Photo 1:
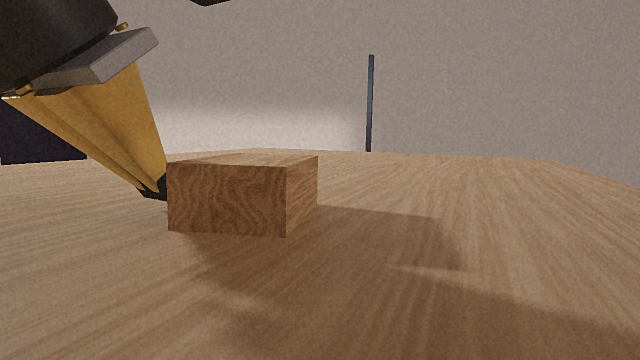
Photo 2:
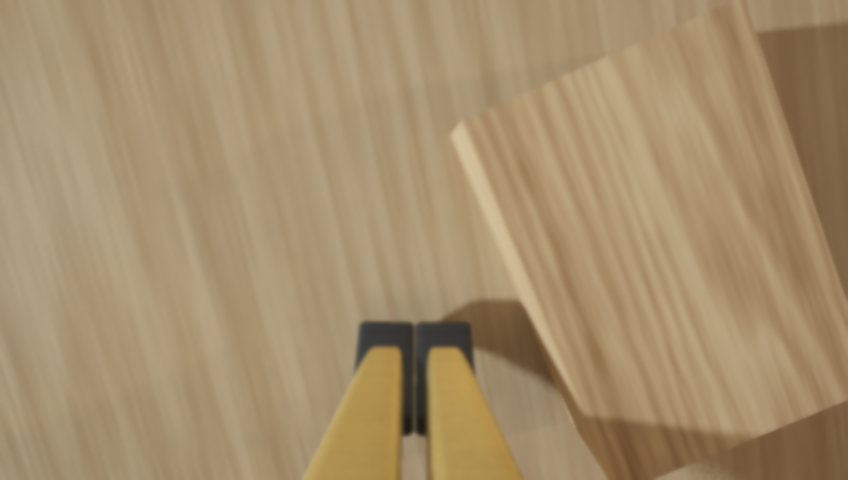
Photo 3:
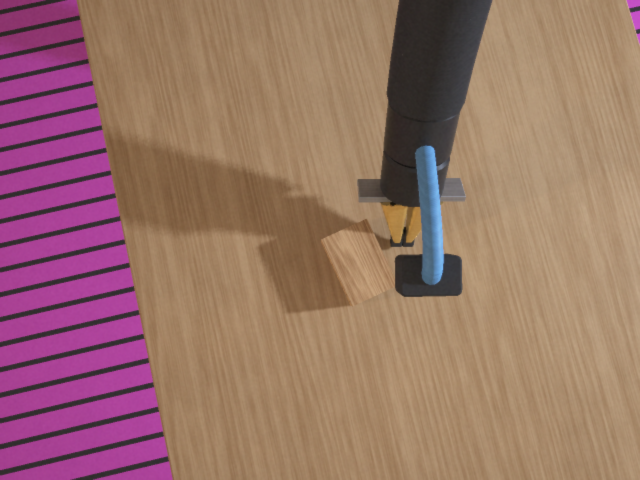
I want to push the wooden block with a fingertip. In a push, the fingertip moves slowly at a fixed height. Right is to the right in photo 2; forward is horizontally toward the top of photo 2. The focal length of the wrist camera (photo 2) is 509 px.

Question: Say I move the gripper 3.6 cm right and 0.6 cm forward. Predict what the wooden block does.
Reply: It slides, and turns counterclockwise by about 25° (seen from above).
